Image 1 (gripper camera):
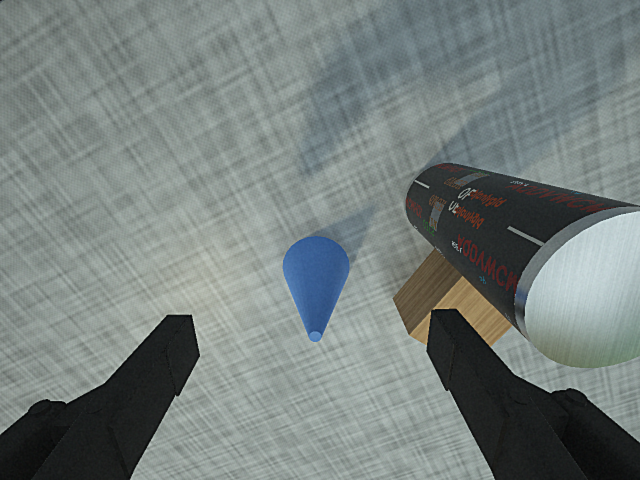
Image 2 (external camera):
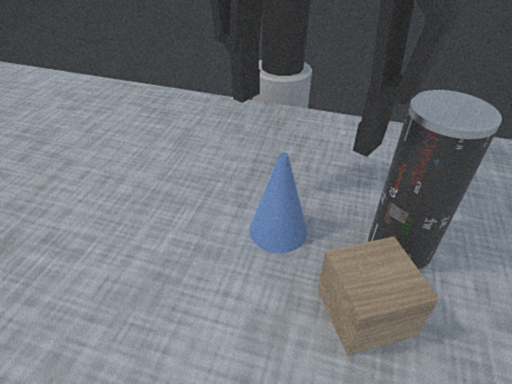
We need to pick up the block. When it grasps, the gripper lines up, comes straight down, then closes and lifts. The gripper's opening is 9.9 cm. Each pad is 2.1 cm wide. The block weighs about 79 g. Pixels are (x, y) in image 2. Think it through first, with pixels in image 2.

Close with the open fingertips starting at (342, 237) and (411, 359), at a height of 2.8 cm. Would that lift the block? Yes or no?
Way in: clear.
The fingers overlap it by 1.9 cm from their tips.
Width at the pads: 5.2 cm
Once gripped, the pads press on it head-on.
Weight: about 79 g
Center of mass: (371, 293), 0.1 cm horizontally from the middle of where it's gripped
The pads can hold that.
Answer: Yes
